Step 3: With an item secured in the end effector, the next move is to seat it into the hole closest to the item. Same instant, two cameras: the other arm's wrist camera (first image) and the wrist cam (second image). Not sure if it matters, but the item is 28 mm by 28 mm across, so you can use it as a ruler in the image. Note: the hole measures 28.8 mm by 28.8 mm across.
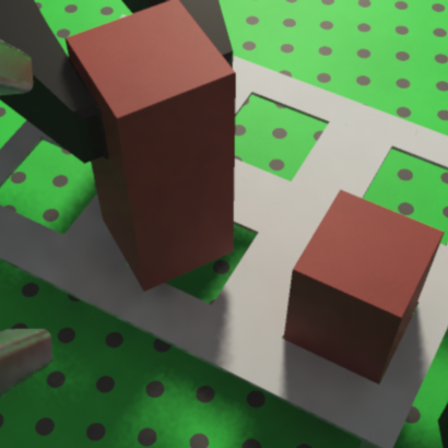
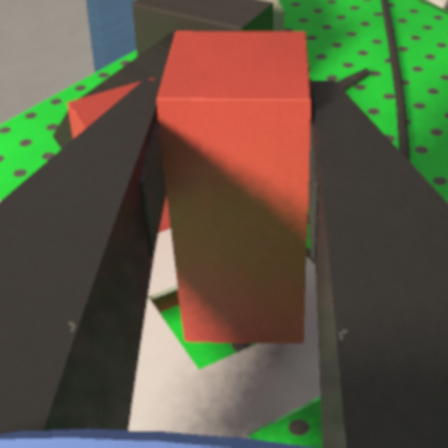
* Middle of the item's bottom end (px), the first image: [167, 235]
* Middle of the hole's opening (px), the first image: [193, 247]
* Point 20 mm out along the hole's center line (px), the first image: [190, 206]
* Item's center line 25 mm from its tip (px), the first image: [161, 180]
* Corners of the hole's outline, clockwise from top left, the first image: [175, 195], [258, 232], [211, 305], [125, 264]
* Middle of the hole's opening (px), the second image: [221, 310]
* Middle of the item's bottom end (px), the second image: [246, 301]
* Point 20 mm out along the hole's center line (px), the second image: [217, 256]
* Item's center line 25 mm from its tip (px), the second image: [242, 227]
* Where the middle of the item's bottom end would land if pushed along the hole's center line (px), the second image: [246, 319]
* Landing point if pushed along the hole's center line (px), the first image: [168, 249]

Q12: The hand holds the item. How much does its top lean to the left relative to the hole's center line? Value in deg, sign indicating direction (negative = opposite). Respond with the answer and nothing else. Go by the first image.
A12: 0.0

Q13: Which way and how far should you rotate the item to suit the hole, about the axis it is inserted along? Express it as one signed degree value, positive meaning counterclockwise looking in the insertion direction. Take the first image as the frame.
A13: +32.9°

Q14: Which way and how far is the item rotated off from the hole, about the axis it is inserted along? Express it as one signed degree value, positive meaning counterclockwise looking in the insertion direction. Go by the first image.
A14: -32.9°

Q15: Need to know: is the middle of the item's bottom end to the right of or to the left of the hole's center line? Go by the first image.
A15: Left

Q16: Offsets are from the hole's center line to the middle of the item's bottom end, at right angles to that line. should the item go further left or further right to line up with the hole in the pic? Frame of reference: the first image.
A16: further right
